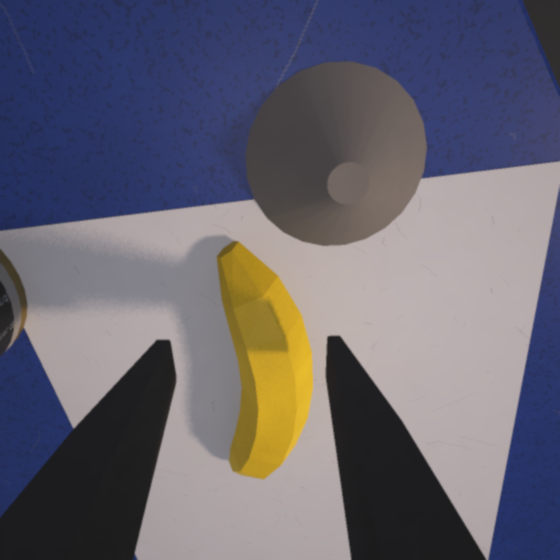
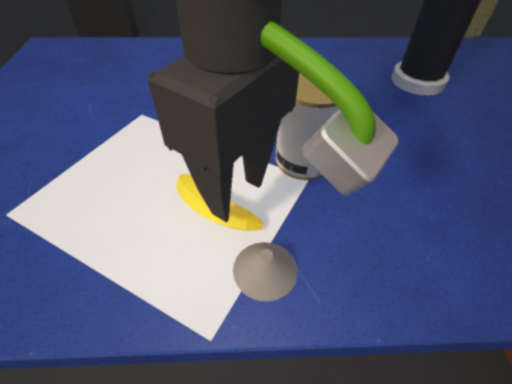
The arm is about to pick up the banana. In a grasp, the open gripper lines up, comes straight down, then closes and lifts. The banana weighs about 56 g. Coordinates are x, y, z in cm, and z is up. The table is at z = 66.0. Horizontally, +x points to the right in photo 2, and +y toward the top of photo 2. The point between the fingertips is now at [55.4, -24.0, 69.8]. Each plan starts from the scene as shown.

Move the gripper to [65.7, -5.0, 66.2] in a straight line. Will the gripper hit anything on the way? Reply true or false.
true

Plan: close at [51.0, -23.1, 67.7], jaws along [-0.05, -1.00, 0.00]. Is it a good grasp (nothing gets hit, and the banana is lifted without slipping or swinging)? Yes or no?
No
